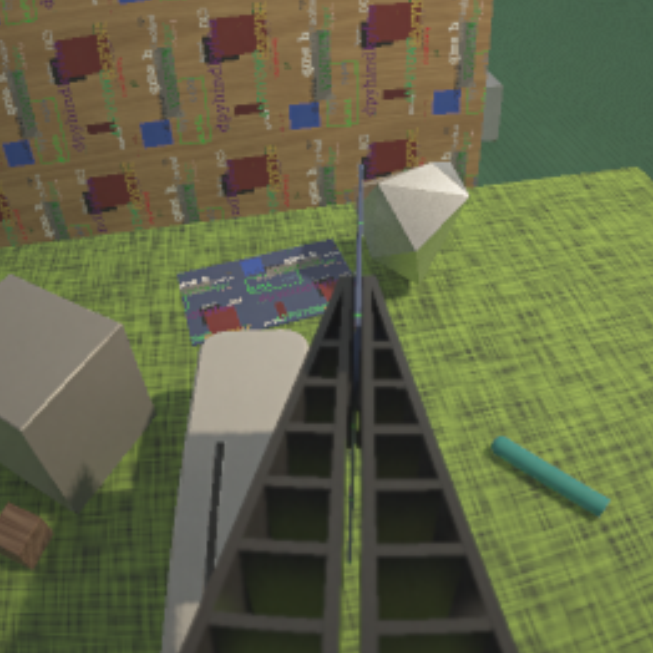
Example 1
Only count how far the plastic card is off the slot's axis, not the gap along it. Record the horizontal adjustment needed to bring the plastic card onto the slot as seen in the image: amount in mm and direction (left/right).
41.4 mm left
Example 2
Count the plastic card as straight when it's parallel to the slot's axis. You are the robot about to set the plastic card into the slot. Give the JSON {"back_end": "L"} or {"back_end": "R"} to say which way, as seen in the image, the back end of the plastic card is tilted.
{"back_end": "R"}
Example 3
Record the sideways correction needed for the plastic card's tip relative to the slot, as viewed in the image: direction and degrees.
Right, 3°
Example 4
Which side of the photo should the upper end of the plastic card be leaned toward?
The left.
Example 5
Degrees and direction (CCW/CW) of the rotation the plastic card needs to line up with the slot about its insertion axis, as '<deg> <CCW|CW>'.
4 CCW
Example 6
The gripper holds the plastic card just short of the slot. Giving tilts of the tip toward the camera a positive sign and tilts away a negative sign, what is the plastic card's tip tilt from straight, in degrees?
+2°
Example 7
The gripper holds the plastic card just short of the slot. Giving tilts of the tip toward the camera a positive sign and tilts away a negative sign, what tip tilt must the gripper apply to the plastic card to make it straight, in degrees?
-2°
